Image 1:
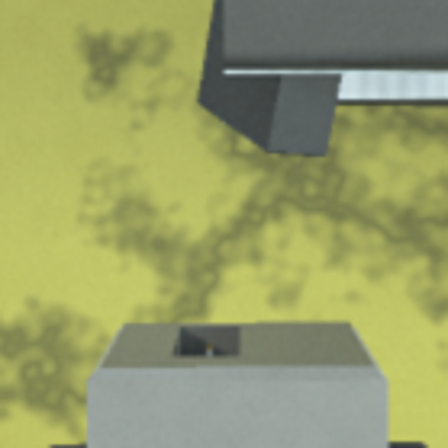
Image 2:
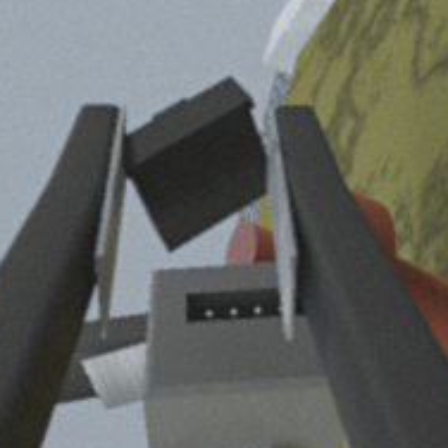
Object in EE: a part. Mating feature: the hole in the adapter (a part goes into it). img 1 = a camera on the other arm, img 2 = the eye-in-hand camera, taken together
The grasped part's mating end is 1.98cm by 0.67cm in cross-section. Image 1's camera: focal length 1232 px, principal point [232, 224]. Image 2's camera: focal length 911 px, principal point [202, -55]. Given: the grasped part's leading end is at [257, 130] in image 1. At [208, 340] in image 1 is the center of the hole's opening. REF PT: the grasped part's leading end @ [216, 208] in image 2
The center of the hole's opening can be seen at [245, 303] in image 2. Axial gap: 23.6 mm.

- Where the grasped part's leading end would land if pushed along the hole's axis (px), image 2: [226, 328]
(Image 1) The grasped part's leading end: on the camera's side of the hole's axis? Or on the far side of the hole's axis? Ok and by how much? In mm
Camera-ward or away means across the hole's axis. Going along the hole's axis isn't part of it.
Camera's side, 3.3 mm
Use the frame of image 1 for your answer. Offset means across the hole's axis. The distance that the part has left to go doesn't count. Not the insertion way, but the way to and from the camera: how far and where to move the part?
3.3 mm farther from the camera
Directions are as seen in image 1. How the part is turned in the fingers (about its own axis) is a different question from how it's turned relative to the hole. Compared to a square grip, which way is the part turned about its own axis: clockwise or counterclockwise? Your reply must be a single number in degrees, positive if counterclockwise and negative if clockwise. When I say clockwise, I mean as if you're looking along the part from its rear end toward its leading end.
+25.8
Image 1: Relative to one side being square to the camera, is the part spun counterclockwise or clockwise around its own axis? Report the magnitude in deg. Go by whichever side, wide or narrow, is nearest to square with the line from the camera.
Counterclockwise, 26.0°
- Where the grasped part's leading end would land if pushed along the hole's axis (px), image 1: [258, 345]
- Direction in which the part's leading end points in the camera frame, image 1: [-0.17, 0.94, 0.29]
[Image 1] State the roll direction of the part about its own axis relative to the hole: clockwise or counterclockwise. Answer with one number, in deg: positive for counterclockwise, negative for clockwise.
+23.8
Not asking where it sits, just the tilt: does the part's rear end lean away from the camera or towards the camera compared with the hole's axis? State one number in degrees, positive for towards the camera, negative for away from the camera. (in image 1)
+13.0
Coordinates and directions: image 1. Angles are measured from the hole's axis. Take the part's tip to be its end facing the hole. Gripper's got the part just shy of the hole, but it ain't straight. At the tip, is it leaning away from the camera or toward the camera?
Away
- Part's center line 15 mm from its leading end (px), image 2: [187, 139]
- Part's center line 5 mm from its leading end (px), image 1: [265, 85]
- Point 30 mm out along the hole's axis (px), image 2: [233, 152]
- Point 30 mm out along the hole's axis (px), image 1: [206, 71]
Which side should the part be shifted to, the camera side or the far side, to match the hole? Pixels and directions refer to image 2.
The far side, 5.5 mm.
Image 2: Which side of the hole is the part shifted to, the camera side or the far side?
The camera side, 5.5 mm.
